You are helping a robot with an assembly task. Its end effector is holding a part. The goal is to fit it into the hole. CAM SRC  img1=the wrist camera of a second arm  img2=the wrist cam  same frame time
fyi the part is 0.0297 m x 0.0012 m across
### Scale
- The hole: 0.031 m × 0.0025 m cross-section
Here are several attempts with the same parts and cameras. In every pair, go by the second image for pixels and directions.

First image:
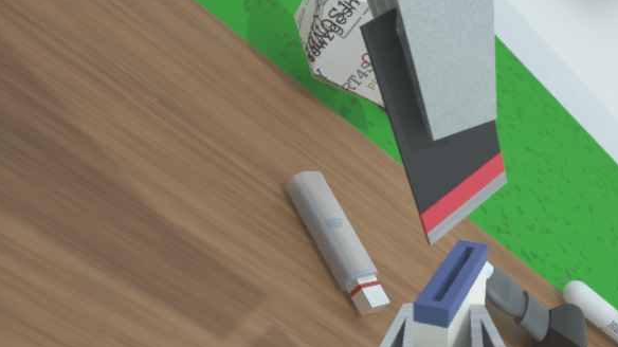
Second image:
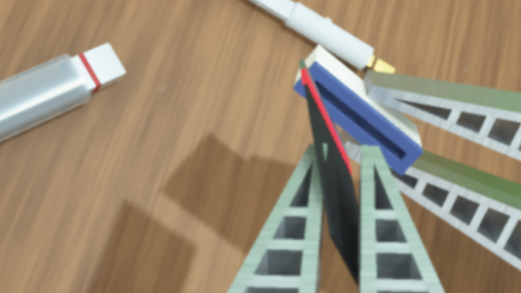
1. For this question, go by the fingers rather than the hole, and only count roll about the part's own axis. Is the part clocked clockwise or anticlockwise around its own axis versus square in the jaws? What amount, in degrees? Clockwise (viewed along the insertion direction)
22° anticlockwise

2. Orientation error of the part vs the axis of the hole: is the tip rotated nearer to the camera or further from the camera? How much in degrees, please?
19° nearer
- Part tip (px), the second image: (323, 106)
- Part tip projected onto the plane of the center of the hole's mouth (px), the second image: (325, 93)
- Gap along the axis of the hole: 11.9 mm

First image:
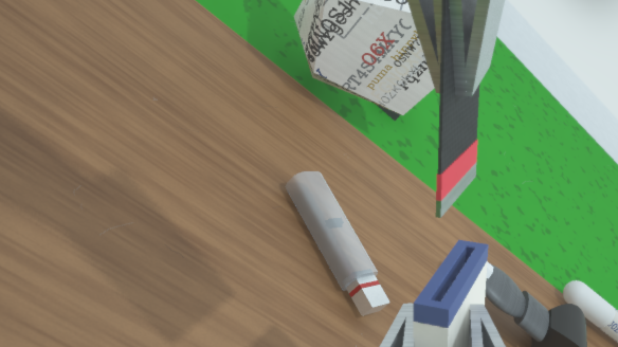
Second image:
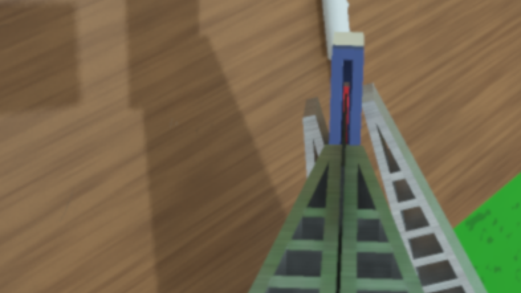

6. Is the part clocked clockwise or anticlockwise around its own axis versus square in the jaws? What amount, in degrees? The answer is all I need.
0°

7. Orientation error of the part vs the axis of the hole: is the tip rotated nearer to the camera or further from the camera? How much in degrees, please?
0°
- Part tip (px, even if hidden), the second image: (344, 140)
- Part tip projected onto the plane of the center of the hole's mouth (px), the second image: (345, 115)
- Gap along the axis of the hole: 20.7 mm

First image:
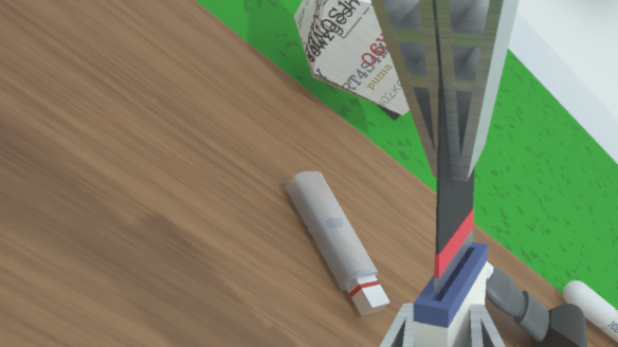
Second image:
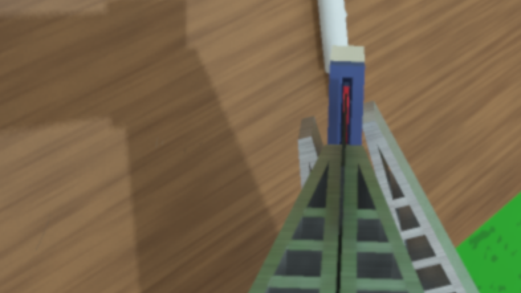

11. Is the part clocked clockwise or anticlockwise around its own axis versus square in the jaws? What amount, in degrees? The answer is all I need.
0°

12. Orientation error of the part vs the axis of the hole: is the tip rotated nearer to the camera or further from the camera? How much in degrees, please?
0°
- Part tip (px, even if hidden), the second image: (344, 140)
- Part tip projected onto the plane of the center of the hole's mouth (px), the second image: (344, 138)
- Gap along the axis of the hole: 1.7 mm

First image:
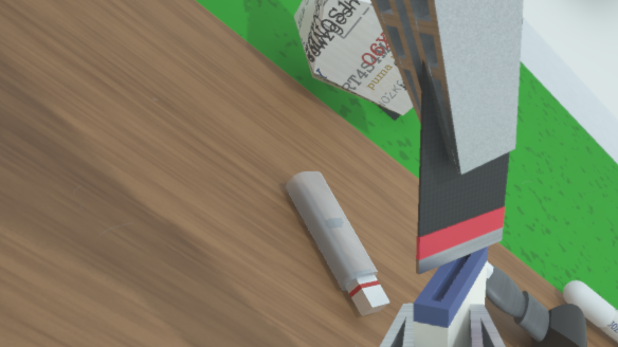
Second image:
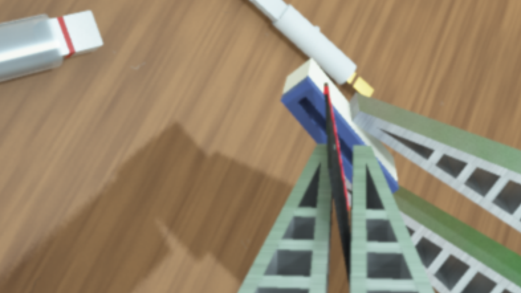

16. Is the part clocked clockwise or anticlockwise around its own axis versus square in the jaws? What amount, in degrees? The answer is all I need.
11° anticlockwise

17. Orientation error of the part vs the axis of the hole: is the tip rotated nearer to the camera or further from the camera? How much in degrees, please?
0°
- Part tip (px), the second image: (335, 139)
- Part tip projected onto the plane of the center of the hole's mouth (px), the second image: (335, 135)
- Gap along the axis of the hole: 3.1 mm

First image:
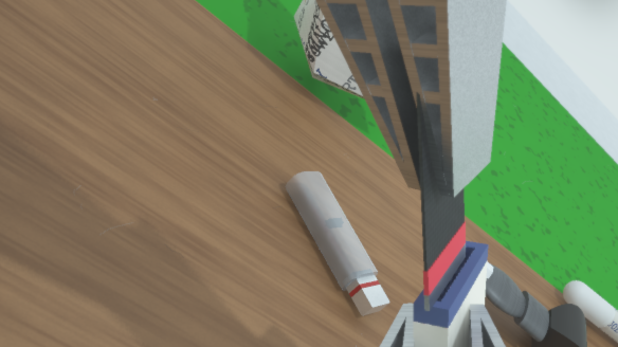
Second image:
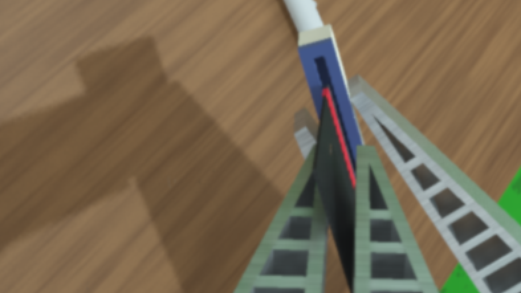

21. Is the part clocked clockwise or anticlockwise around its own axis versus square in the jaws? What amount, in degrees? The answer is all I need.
18° anticlockwise

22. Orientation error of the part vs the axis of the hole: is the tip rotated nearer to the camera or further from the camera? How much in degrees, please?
1° nearer
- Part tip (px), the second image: (342, 140)
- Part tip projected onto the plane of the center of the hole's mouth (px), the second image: (342, 139)
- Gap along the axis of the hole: 0.2 mm

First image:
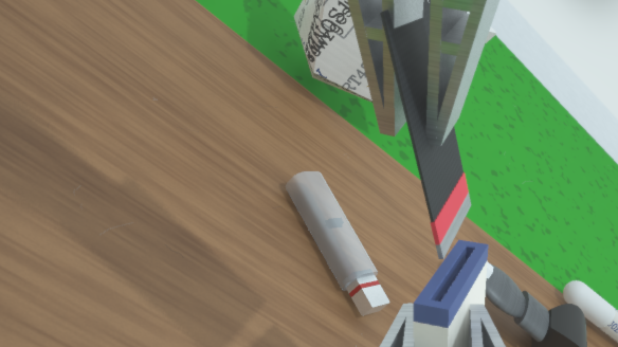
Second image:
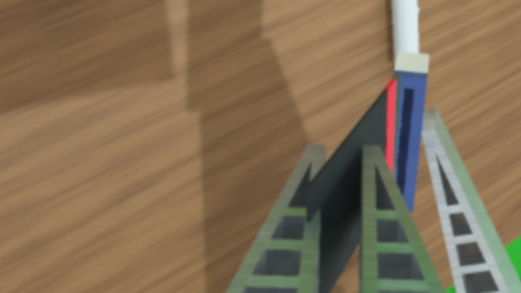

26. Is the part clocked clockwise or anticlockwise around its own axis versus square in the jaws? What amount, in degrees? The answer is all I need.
1° anticlockwise

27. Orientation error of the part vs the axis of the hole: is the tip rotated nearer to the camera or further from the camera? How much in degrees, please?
7° nearer
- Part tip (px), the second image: (396, 129)
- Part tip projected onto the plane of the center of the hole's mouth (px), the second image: (398, 118)
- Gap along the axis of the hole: 8.1 mm
